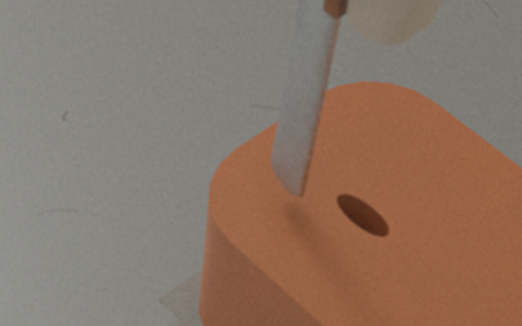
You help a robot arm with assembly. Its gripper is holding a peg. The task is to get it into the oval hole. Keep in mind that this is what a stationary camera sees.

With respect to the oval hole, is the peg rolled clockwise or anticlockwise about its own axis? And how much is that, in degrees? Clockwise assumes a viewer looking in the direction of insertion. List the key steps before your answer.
Across its leading end, its midline runs from (277, 178) to (298, 171)
Matched to the oval hole, that would run from (279, 180) to (296, 169)
So it's rolled about 18° clockwise
Answer: Clockwise, 18°

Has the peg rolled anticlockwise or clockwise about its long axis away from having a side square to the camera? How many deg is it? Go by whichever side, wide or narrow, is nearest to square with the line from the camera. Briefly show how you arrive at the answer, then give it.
Across its leading end, its midline runs from (277, 178) to (298, 171)
Square to the camera, that would run from (276, 173) to (299, 176)
So it's rolled about 33° anticlockwise
Answer: Anticlockwise, 33°

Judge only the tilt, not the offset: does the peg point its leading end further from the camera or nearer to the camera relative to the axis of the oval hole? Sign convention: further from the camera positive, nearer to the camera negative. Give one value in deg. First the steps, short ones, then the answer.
If it were straight, the peg would be seen about 40° from end-on
It's seen about 42° from end-on
Its tail end leans 42 - 40 = 2° further from the camera, so its leading end points nearer to the camera
Answer: -2

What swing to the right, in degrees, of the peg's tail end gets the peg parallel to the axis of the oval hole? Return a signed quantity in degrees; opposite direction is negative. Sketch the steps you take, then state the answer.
Leading end at (287, 175)
20 mm back along its center line: (309, 61)
If it were straight, that would be at (304, 65)
The difference has a component of 4.3 px to the right
At about 8.79 px/mm, that's 4.3 / 8.79 = 0.5 mm
Its tail end leans asin(0.5 / 20) = 1° that way, so its leading end points to the left
Answer: -1

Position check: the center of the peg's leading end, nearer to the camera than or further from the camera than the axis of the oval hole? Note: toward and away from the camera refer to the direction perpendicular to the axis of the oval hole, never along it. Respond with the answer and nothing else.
Further

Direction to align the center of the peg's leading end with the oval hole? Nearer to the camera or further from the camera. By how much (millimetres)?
Nearer, 0.7 mm
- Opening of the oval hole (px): (362, 215)
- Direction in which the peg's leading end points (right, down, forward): [0.07, 0.59, 0.81]
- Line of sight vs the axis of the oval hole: 39°
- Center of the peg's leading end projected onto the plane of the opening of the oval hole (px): (284, 198)
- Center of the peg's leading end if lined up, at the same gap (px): (367, 192)
